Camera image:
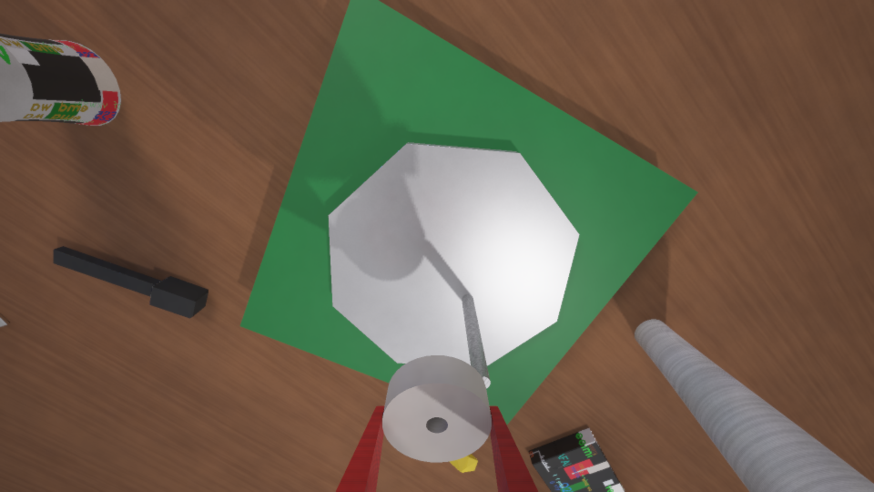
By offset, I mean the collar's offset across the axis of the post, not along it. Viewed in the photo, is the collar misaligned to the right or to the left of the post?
Left

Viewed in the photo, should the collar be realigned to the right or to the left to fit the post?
Right
